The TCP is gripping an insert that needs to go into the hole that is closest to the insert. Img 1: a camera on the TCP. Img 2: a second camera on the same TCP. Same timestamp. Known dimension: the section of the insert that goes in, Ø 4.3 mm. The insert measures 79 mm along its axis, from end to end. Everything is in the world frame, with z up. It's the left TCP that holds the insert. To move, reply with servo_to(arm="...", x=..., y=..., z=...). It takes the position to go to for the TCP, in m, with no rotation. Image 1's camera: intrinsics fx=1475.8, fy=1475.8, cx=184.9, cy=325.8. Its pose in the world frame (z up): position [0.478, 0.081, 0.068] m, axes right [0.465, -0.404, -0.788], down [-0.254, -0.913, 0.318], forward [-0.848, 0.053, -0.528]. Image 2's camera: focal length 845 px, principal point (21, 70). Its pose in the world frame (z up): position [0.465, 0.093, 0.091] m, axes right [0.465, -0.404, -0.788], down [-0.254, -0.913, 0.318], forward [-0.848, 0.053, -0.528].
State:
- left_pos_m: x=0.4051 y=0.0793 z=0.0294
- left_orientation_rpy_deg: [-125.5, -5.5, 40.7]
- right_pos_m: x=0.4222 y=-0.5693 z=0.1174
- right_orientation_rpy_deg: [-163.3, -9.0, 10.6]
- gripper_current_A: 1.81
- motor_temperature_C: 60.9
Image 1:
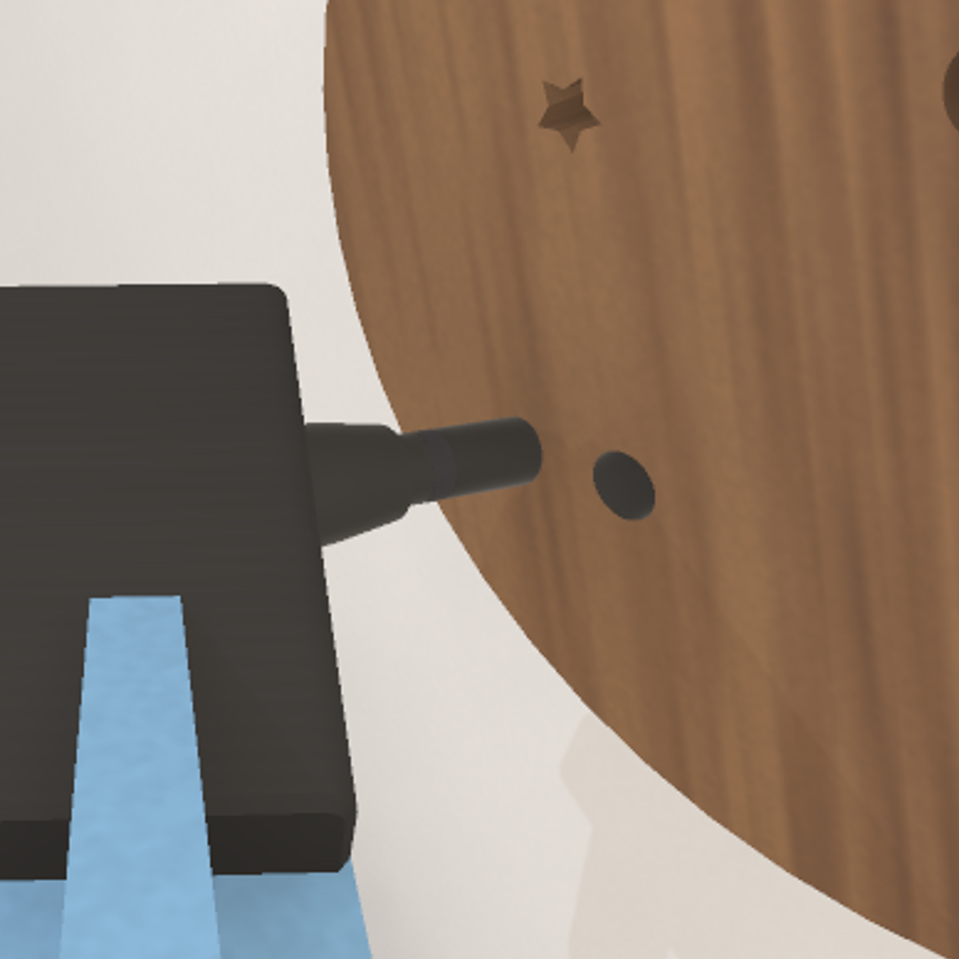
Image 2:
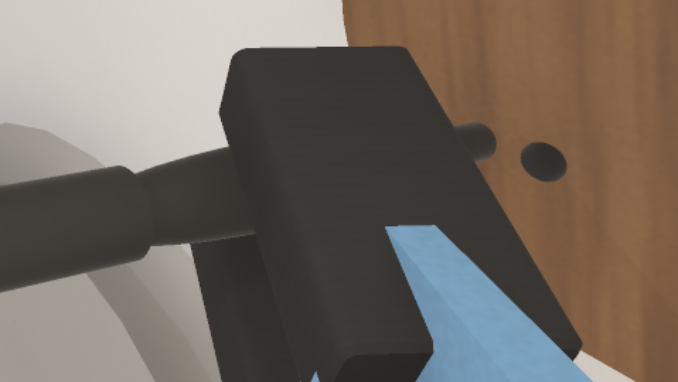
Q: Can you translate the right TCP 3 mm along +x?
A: servo_to(arm="right", x=0.4252, y=-0.5693, z=0.1174)
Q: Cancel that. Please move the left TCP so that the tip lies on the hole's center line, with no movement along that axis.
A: servo_to(arm="left", x=0.4089, y=0.0750, z=0.0294)
